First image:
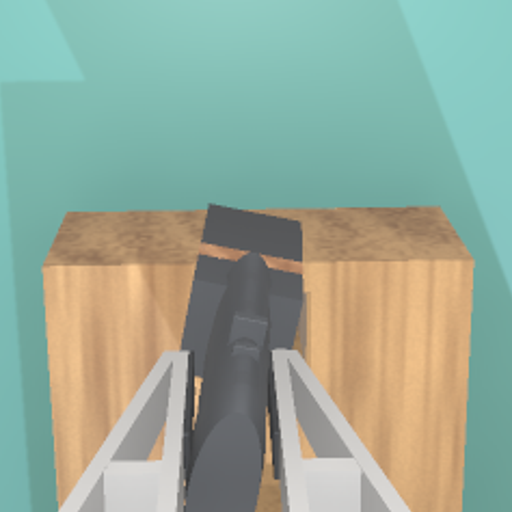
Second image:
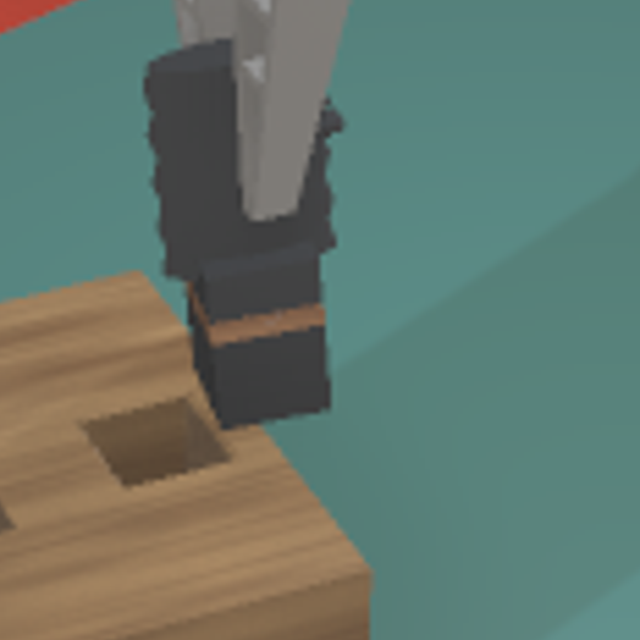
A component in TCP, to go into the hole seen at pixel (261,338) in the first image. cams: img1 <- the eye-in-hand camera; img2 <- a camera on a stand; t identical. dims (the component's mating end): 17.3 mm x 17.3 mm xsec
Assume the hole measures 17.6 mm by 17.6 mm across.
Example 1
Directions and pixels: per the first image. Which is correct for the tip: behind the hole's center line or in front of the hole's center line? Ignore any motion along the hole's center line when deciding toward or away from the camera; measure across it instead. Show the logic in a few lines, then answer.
The first image: tip at [247, 251], hole at [261, 338]
The second image: tip at [262, 391], hole at [155, 437]
Let g be the gap along the axis, d the offset away from the first image's camera, and s the offset to the right in the first image
s ≈ -1.4 mm
In the first image it looks -15.5 mm out along the axis: 0.52 g + 0.86 d + 0.01 s = -15.5
In the second image it looks 7.1 mm out along the axis: 0.8 g - 0.28 d - 0.53 s = 7.1
Solving: g = 1.4 mm, d = -18.8 mm
Answer: In front
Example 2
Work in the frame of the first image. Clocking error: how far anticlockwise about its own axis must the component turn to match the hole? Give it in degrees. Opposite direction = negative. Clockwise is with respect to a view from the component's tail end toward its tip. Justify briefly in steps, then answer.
Across its tip, its midline runs from [203, 242] to [290, 259]
Matched to the hole, that would run from [203, 250] to [291, 252]
So it's rolled about 11° clockwise
Answer: +11
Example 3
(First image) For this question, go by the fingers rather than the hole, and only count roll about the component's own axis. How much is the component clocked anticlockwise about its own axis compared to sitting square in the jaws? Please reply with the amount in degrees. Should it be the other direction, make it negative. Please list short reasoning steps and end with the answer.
Across its tip, its midline runs from [203, 242] to [290, 259]
Square in the fingers, that would run from [203, 250] to [291, 252]
So it's rolled about 11° clockwise
Answer: -11
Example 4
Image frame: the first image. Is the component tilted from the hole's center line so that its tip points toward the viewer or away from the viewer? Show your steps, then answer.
If it were straight, the component would be seen about 26° from end-on
It's seen about 30° from end-on
Its tail end leans 30 - 26 = 4° away from the viewer, so its tip points toward the viewer
Answer: Toward
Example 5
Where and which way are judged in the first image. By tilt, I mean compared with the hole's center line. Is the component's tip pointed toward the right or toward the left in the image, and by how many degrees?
Toward the right, 5°
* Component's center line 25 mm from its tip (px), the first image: [238, 330]
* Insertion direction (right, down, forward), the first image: [0.00, -0.21, 0.98]
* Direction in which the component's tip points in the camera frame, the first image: [0.08, -0.27, 0.96]
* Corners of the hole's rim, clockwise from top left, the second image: [78, 418], [185, 391], [234, 456], [125, 484]
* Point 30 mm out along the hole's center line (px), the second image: [156, 270]
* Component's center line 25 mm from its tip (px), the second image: [249, 250]
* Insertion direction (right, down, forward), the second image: [0.03, 0.89, 0.46]
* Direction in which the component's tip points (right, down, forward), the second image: [0.12, 0.91, 0.41]
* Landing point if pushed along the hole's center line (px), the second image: [262, 399]
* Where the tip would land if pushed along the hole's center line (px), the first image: [246, 248]
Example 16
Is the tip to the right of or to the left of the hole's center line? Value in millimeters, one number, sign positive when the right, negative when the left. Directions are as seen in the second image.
+15.9
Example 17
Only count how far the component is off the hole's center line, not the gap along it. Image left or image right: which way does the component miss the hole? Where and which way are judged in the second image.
Image right
